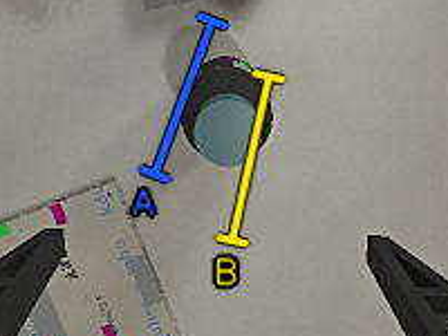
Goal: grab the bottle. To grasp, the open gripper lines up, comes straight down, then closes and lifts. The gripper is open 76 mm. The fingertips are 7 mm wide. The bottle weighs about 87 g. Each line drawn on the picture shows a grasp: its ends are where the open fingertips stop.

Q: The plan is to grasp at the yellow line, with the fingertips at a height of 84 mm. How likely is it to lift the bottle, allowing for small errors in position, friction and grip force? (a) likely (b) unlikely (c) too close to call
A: b
